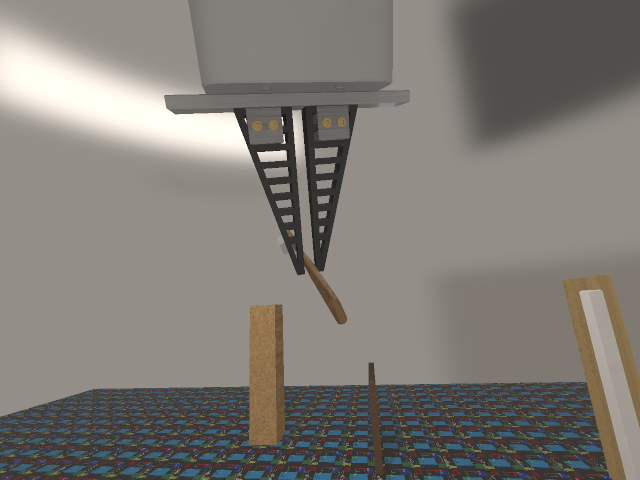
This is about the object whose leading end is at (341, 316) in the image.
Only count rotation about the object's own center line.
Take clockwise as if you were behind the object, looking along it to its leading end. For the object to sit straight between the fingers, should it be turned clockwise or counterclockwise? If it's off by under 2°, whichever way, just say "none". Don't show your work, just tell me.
Counterclockwise

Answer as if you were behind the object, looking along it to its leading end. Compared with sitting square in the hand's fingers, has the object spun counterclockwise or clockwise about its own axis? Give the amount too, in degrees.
19° clockwise
